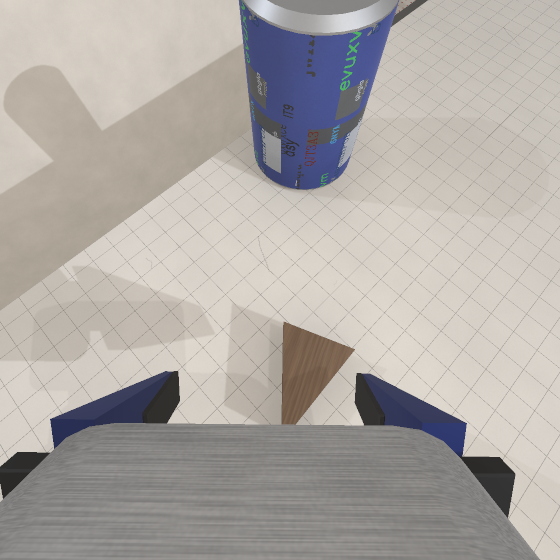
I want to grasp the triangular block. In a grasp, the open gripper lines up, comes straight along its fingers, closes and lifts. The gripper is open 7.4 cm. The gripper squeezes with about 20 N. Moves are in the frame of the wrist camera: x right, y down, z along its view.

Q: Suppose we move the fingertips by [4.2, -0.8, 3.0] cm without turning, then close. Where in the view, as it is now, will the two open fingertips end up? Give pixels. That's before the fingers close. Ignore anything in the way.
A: [279, 351] and [421, 352]

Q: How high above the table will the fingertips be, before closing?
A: 2.7 cm

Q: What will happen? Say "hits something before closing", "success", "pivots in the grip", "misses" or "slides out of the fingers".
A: misses
